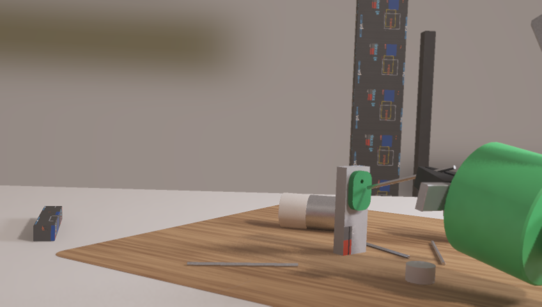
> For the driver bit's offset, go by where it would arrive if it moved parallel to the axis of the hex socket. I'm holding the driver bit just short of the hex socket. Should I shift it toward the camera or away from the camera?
I should shift it toward the camera.
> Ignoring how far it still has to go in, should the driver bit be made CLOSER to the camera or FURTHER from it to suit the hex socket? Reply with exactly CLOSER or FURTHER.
CLOSER
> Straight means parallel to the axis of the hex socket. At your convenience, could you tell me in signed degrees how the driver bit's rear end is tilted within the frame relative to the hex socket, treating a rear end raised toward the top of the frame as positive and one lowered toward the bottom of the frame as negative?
+17°
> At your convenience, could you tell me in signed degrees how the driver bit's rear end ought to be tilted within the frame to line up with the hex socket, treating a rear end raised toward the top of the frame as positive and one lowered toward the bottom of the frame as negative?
-17°
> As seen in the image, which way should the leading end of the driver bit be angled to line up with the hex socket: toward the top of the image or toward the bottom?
top
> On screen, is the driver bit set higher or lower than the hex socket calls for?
lower
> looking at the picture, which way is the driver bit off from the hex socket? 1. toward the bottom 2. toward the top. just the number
1
